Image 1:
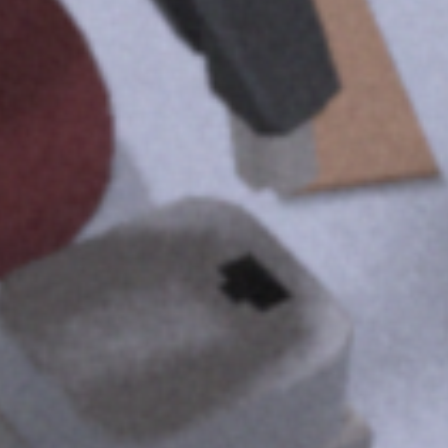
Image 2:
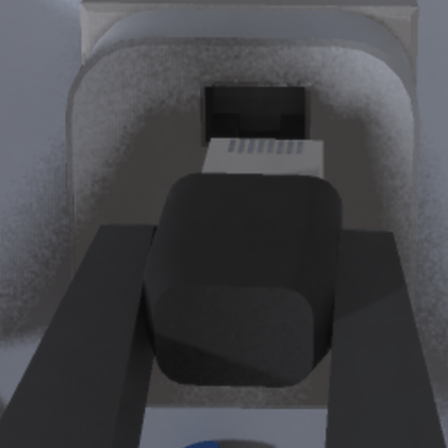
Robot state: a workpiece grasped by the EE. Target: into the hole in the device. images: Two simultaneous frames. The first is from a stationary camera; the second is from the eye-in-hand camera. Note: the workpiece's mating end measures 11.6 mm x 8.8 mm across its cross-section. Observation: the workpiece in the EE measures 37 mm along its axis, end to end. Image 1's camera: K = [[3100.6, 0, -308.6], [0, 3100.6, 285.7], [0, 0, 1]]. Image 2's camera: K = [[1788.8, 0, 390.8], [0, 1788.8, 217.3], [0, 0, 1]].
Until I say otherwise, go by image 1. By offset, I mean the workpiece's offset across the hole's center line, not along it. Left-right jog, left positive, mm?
1.8 mm
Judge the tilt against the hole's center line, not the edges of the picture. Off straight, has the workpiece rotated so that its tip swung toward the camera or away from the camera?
Away from the camera
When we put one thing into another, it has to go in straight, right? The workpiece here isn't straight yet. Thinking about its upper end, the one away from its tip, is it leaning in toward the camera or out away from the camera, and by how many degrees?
In toward the camera, 3 degrees.
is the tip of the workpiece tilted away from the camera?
yes
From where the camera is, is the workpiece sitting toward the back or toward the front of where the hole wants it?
front
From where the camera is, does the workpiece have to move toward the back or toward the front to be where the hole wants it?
back
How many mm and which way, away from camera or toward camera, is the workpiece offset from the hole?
1.5 mm toward the camera.
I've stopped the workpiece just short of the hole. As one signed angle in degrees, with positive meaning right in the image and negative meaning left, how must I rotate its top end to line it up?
8°
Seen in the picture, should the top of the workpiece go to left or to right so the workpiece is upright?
right
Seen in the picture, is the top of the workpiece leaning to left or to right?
left
